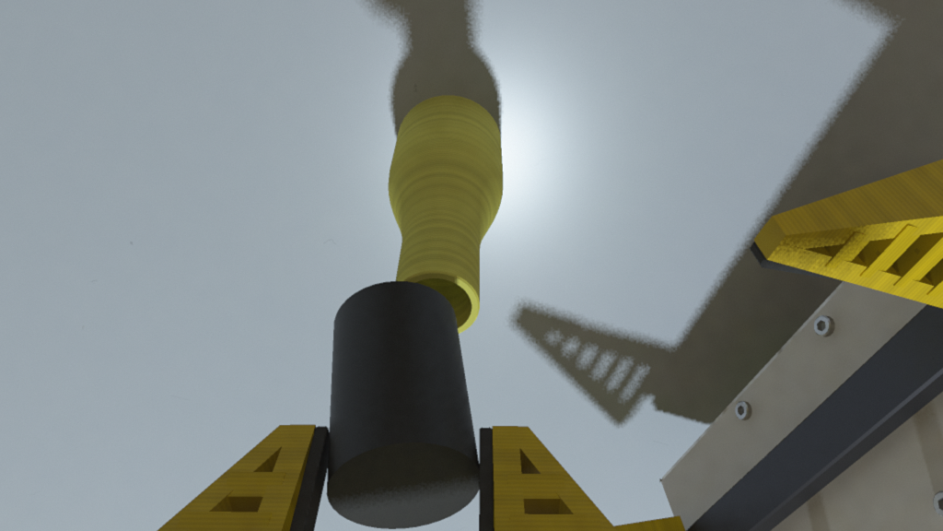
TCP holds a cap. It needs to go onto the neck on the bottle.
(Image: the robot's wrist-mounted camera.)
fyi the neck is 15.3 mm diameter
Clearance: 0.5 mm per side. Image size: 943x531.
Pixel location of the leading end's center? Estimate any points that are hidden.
(395, 325)
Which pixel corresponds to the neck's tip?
(435, 306)
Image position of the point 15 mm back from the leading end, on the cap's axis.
(399, 398)
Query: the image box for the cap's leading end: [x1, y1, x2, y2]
[333, 279, 455, 366]
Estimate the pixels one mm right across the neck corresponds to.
5.7
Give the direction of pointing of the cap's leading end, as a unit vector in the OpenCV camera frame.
[-0.13, -0.64, 0.76]
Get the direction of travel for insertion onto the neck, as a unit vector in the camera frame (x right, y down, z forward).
[0.01, -0.59, 0.80]
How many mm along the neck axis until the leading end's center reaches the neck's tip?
7.5 mm
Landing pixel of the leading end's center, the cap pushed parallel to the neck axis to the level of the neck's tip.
(400, 296)
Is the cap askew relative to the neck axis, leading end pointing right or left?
Left
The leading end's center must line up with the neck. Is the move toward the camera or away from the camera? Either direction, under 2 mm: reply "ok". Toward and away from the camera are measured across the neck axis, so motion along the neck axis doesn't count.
ok
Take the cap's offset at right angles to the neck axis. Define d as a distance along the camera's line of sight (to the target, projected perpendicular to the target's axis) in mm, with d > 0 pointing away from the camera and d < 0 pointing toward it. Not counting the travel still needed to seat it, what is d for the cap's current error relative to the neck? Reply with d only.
-1.4
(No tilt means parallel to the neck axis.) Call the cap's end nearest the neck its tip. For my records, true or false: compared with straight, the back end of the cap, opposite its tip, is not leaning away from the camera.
False
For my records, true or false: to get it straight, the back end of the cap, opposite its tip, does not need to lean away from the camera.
True
